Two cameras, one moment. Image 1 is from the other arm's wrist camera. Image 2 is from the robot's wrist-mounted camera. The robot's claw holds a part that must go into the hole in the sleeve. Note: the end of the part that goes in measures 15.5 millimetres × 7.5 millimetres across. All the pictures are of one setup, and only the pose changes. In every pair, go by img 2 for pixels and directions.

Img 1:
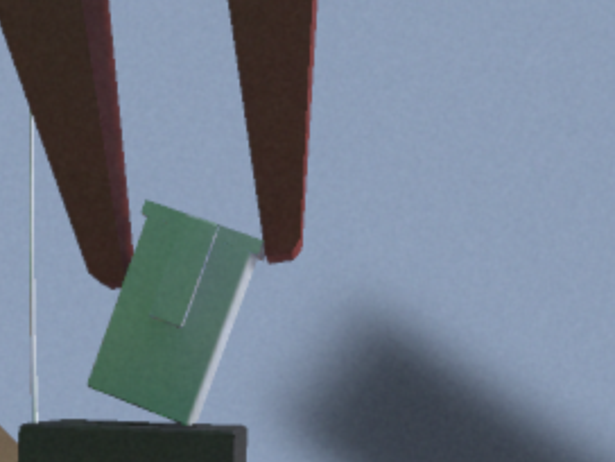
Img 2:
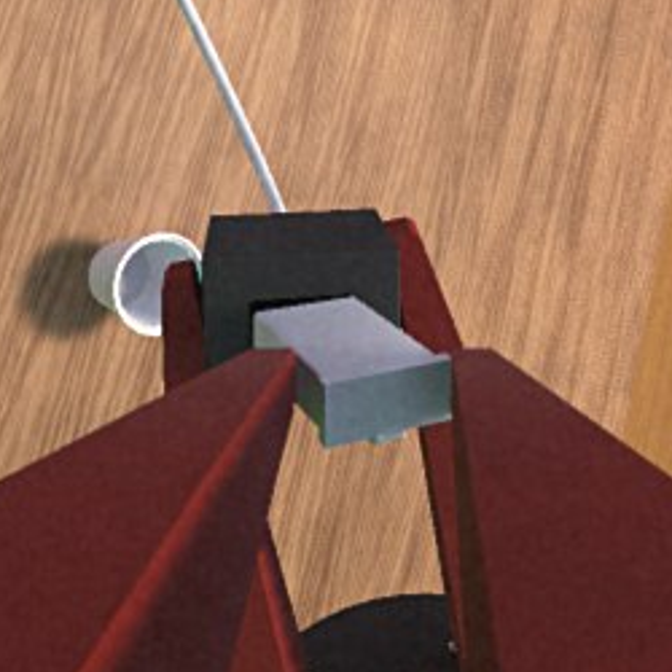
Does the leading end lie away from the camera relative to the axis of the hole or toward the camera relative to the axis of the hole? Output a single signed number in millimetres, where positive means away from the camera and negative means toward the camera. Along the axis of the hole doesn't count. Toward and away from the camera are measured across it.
0.0

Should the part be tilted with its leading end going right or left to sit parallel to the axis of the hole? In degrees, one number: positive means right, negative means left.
19

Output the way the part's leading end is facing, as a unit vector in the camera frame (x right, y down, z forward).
[-0.49, -0.19, 0.85]

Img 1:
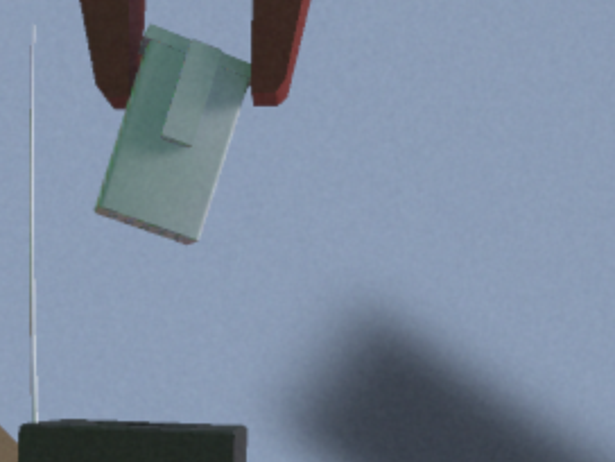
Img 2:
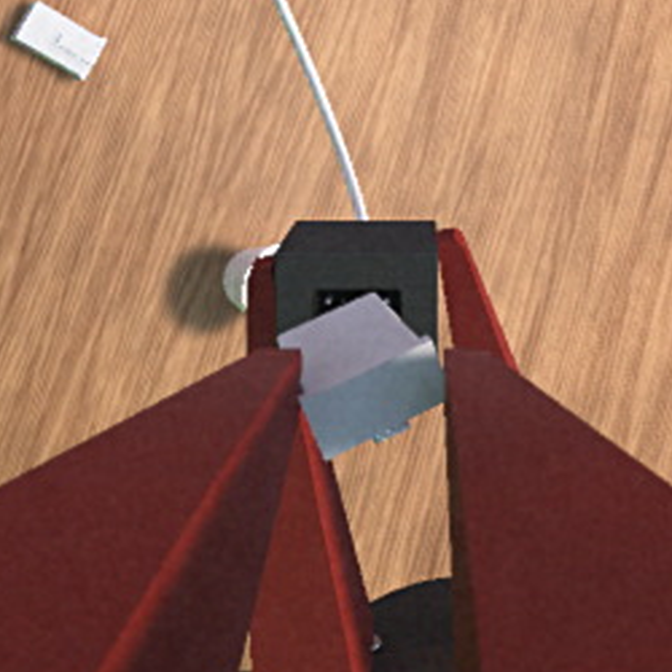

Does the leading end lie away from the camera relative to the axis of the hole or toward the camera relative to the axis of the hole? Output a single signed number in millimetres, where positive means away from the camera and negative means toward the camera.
-4.0

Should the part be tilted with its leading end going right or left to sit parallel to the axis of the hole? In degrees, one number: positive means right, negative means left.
15

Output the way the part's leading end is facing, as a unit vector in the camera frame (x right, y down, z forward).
[-0.29, -0.12, 0.95]

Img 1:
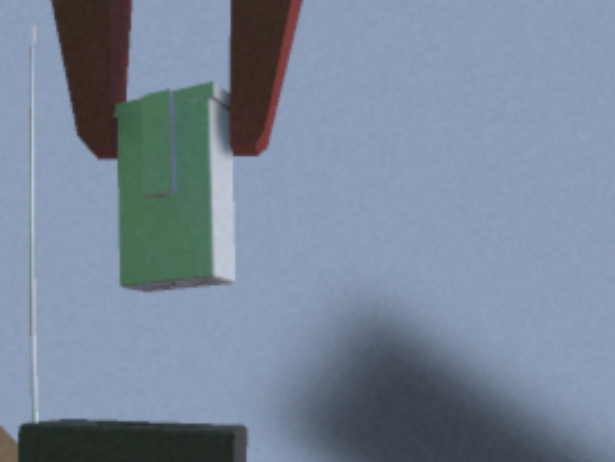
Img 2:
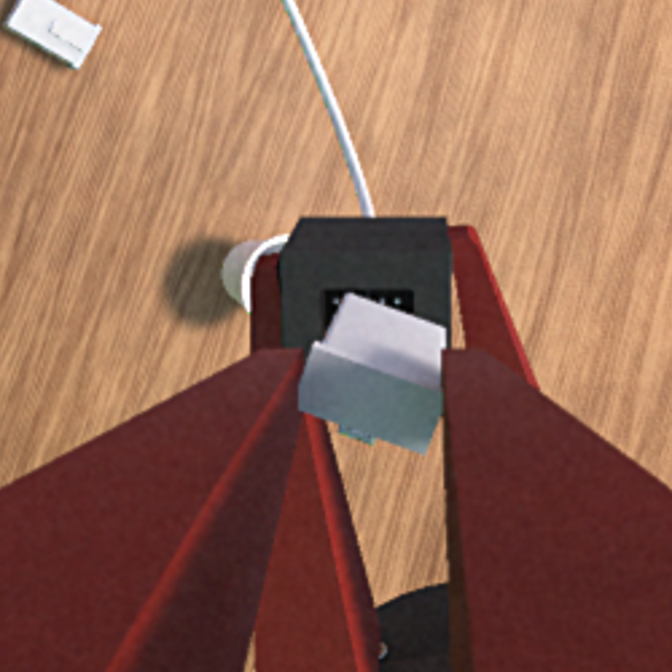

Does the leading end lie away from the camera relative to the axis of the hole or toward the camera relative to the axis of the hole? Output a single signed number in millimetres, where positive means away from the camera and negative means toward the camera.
-3.3

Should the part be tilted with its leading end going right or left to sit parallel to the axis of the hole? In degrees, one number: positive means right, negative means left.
-3

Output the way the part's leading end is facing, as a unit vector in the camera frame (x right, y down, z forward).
[0.04, -0.14, 0.99]

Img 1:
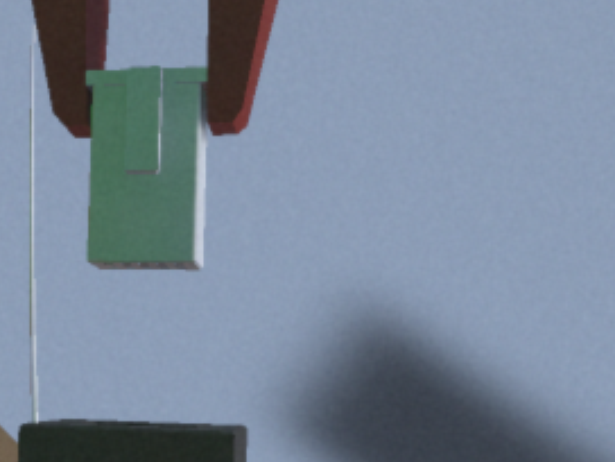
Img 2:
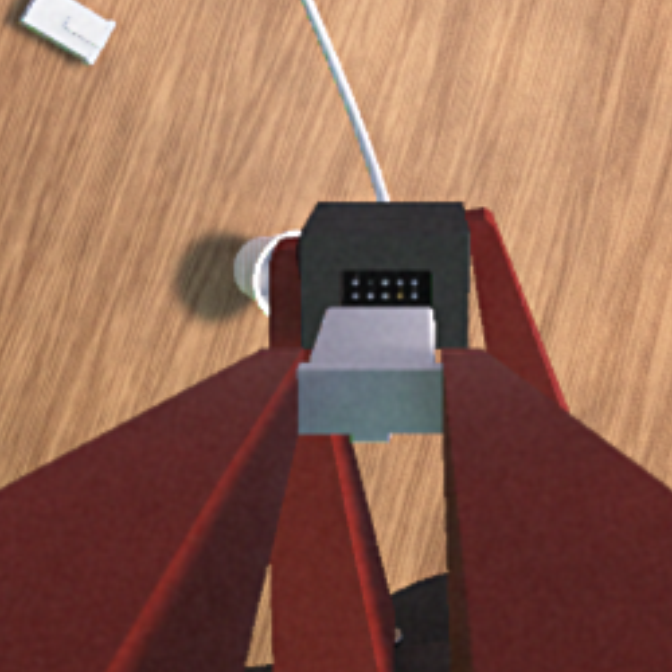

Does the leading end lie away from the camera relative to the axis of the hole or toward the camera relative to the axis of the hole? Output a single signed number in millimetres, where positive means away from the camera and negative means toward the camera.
0.0

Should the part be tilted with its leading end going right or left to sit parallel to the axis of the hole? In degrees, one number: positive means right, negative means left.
0

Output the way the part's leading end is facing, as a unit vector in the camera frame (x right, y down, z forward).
[-0.01, -0.14, 0.99]

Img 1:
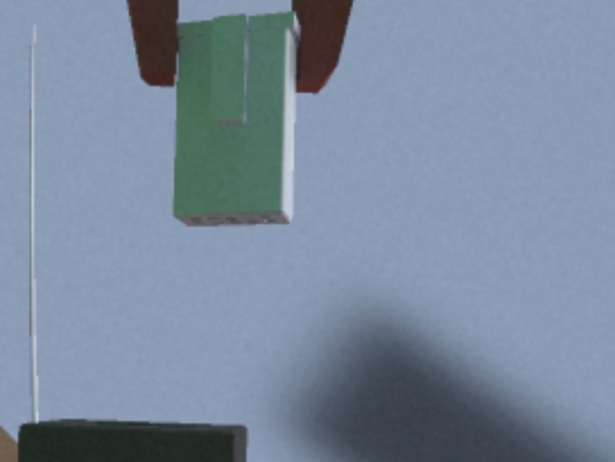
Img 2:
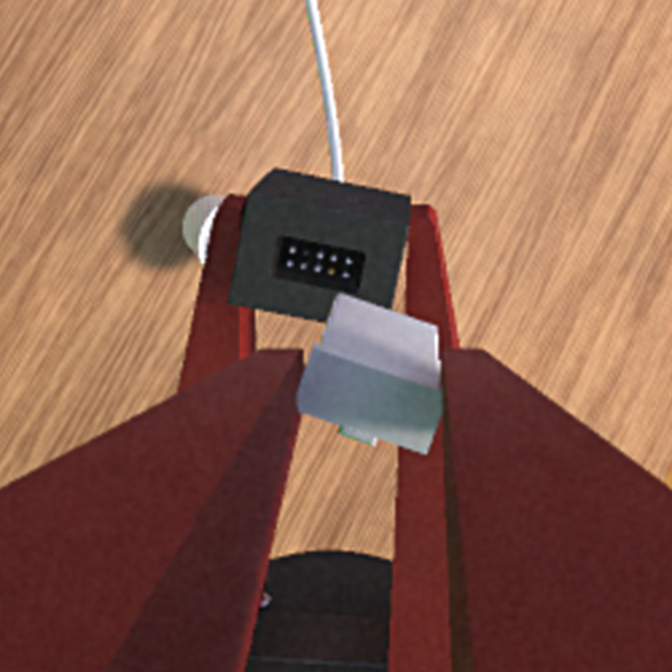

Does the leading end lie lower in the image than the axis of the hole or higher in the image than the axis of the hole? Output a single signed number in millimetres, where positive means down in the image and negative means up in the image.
3.2

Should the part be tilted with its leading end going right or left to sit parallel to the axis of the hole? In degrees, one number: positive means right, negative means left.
0

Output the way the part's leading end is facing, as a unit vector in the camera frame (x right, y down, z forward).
[-0.01, -0.14, 0.99]
